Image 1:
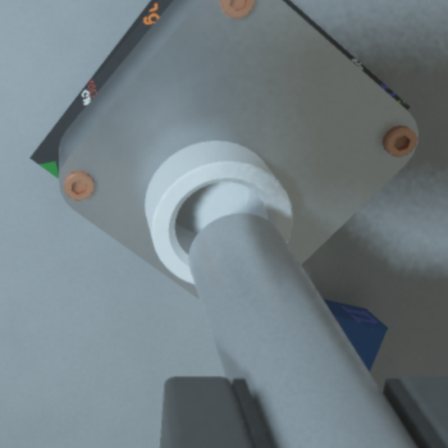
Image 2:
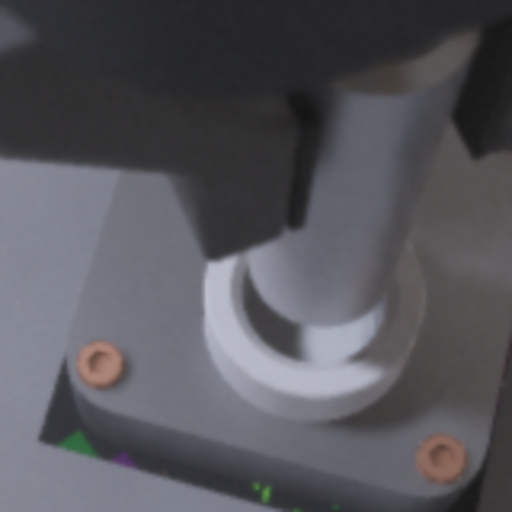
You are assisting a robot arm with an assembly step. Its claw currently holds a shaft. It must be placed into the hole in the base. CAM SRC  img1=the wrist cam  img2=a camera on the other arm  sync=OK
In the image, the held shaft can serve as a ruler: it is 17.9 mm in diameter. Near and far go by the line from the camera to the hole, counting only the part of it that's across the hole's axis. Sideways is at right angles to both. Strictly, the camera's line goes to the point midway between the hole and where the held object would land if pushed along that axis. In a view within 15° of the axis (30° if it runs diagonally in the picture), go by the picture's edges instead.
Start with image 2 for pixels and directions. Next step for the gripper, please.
It's lined up and straight, so guide it straight in.
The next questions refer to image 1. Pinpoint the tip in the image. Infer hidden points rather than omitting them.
(234, 251)
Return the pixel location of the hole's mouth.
(222, 227)
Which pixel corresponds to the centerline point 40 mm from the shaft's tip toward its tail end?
(302, 394)
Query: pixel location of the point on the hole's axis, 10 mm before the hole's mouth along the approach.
(234, 251)
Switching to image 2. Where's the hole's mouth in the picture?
(314, 290)
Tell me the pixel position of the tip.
(320, 262)
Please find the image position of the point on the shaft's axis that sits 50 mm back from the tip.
(359, 90)
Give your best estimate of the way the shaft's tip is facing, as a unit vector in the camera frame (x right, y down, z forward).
[0.05, 0.39, 0.92]
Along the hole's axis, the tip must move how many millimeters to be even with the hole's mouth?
10 mm
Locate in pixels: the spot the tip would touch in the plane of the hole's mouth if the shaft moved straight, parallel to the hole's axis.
(314, 289)
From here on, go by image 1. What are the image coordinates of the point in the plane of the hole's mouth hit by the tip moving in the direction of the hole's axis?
(222, 227)
